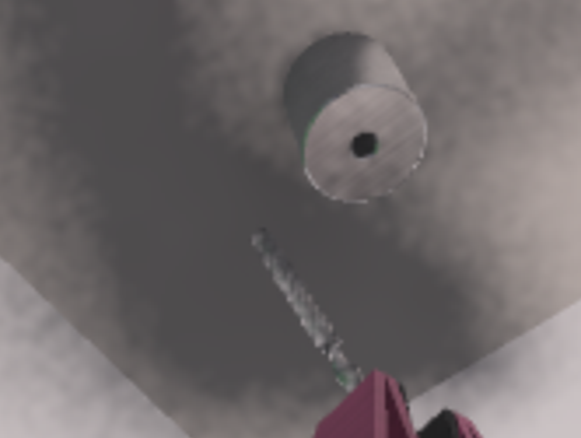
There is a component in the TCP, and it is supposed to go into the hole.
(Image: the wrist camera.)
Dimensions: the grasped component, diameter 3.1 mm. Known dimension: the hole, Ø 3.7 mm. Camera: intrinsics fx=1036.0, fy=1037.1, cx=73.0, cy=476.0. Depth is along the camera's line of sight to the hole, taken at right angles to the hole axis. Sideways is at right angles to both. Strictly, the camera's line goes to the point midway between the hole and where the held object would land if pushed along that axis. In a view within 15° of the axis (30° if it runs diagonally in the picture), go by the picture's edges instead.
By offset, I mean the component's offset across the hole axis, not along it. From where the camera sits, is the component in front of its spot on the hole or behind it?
behind
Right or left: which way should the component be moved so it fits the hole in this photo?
right
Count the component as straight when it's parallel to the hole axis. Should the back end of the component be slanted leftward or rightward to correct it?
It should be slanted leftward.
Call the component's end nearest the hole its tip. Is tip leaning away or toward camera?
toward
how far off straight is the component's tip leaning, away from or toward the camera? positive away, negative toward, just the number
-16.2°
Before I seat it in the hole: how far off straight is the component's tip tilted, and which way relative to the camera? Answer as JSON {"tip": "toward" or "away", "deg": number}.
{"tip": "toward", "deg": 16.2}
